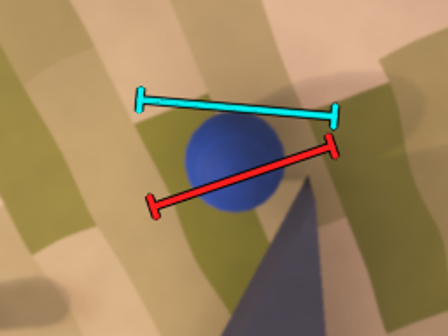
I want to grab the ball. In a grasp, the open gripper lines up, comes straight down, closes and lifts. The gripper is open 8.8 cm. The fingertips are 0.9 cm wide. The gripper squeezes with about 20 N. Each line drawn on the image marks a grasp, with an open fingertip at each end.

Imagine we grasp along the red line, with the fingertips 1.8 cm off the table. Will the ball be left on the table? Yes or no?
No
